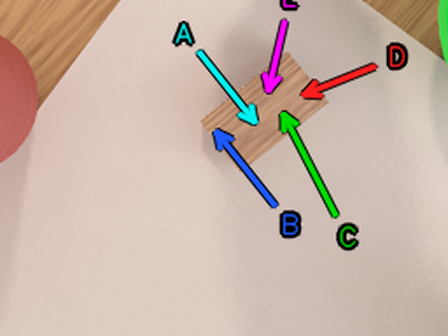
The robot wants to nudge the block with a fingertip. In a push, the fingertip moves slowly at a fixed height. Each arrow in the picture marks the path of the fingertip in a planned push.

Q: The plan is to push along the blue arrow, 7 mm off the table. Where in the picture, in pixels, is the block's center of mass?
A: (263, 110)

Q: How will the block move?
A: It slides, and turns clockwise by about 45° (seen from above).
